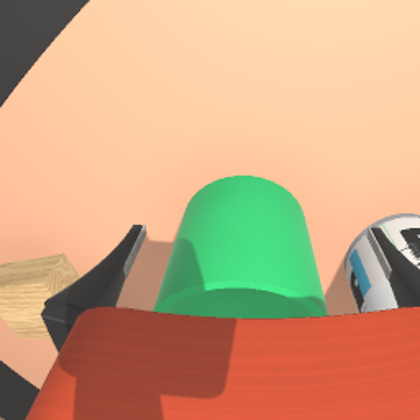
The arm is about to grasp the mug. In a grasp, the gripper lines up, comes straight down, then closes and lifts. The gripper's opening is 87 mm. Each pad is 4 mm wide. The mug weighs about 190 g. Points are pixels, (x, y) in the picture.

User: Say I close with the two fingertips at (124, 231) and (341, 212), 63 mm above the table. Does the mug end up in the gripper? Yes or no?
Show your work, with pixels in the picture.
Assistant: Way in: clear.
Between the pads: nothing. They close 6 mm to the side of it.
Answer: No
